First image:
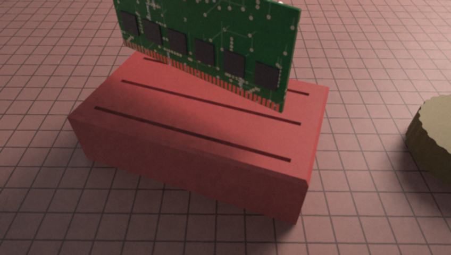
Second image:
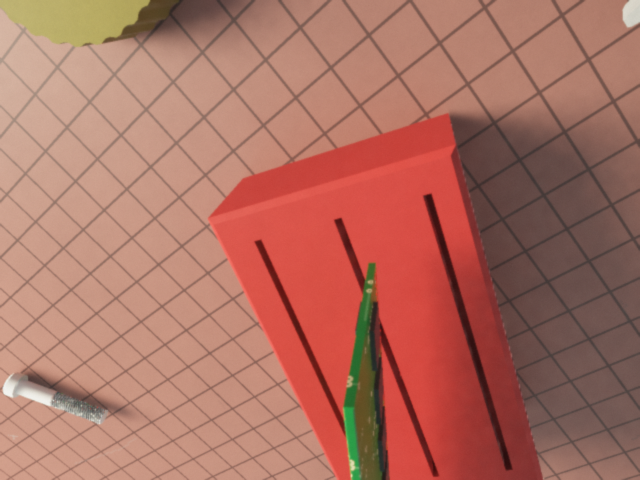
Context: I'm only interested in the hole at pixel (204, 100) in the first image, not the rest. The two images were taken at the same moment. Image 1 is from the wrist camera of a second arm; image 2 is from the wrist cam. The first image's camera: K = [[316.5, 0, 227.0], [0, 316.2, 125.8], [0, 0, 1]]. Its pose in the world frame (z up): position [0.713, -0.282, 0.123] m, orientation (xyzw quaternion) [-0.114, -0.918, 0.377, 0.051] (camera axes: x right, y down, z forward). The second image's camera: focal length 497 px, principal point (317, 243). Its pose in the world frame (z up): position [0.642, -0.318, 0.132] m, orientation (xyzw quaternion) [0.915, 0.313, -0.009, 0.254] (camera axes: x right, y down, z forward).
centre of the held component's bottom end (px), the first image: (194, 74)
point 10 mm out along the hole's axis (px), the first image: (203, 83)
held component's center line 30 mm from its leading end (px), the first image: (189, 9)
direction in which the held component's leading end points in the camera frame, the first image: [-0.01, 0.70, 0.71]
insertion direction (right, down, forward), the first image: [-0.01, 0.70, 0.71]
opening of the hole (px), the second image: (393, 364)
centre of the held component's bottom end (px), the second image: (382, 412)
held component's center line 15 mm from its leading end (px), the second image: (378, 462)
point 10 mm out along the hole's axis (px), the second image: (391, 391)
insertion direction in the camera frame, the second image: [0.18, -0.46, 0.87]
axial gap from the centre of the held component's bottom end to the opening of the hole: 0.0099 m
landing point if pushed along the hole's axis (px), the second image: (384, 384)
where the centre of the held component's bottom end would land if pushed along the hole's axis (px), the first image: (195, 92)

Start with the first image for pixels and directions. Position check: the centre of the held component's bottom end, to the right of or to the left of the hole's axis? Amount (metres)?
left, 0.0038 m

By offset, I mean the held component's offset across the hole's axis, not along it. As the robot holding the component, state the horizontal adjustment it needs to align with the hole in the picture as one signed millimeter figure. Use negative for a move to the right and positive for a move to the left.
-3.8 mm

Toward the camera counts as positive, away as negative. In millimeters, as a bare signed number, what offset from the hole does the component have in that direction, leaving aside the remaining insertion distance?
-6.5

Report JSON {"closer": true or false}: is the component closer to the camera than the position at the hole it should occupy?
{"closer": false}

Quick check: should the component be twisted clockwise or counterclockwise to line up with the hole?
counterclockwise

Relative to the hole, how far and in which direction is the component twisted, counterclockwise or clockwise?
It's twisted 14° clockwise.
